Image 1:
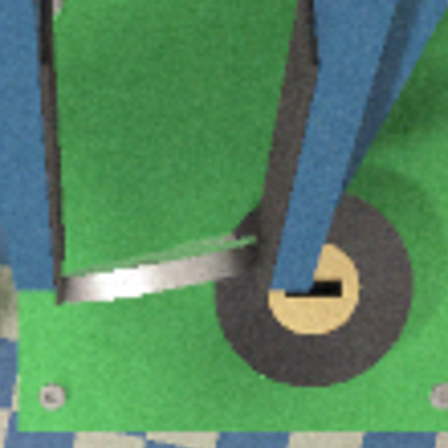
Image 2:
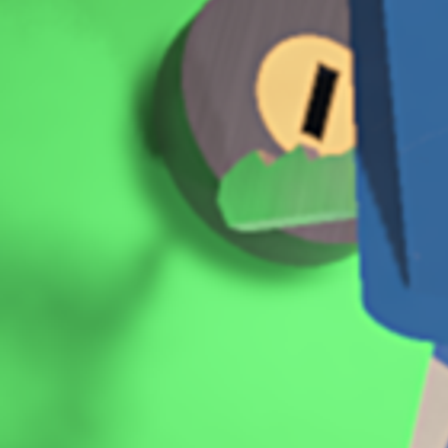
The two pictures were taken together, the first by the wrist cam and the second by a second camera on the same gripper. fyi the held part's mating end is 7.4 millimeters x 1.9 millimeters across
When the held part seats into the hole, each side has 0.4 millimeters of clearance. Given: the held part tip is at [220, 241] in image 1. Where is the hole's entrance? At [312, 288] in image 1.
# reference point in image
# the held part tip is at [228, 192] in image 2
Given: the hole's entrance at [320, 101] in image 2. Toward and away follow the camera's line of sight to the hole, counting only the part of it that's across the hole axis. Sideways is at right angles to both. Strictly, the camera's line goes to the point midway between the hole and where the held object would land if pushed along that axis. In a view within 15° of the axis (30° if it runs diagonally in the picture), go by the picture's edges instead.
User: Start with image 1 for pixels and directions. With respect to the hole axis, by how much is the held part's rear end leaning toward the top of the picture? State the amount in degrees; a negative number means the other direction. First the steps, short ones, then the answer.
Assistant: Tip at [220, 241]
30 mm back along its center line: [174, 263]
If it were straight, that would be at [218, 216]
The difference has a component of 45.0 px toward the bottom of the picture
At about 8.28 px/mm, that's 45.0 / 8.28 = 5.4 mm
Its rear end leans asin(5.4 / 30) = 10° that way, so its tip points toward the top of the picture
=> -10

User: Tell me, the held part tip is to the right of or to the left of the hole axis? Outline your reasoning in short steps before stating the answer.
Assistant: Tip at [220, 241], hole at [312, 288]
Gap along the axis ≈ 1.0 mm
Pushed straight in, it lands at [220, 242]
Its miss has a component of 93.1 px left
Scale that way ≈ 6.87 px/mm
Offset = 93.1 / 6.87 = 13.6 mm
=> Left

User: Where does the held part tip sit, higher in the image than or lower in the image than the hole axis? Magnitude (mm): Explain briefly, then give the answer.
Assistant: Tip at [220, 241], hole at [312, 288]
Gap along the axis ≈ 1.0 mm
Pushed straight in, it lands at [220, 242]
Its miss has a component of 47.3 px toward the top of the picture
Scale that way ≈ 6.92 px/mm
Offset = 47.3 / 6.92 = 6.8 mm
=> 6.8 mm higher

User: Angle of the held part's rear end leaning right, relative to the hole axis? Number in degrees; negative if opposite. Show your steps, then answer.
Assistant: Tip at [220, 241]
30 mm back along its center line: [174, 263]
If it were straight, that would be at [218, 216]
The difference has a component of 43.9 px left
At about 8.15 px/mm, that's 43.9 / 8.15 = 5.4 mm
Its rear end leans asin(5.4 / 30) = 10° that way, so its tip points right
=> -10

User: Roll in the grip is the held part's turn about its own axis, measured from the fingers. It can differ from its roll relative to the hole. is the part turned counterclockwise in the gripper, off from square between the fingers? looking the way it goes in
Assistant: yes

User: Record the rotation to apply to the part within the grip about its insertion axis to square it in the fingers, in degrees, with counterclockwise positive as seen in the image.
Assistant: -11°
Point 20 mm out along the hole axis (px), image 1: [323, 279]
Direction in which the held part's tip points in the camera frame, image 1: [0.27, -0.29, 0.92]
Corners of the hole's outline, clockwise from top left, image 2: [317, 60], [340, 71], [322, 143], [298, 132]
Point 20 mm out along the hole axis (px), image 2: [417, 20]
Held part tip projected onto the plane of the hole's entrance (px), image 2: [224, 195]

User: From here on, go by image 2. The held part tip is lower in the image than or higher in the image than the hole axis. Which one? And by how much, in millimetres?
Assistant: 1.1 mm lower

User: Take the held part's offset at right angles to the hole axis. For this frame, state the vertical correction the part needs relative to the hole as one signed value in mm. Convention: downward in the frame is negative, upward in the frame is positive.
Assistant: +1.1 mm

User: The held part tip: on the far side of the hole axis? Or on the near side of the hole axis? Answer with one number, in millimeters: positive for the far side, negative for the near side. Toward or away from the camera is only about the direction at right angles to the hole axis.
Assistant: -15.2

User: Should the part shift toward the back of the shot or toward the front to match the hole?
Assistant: Toward the back
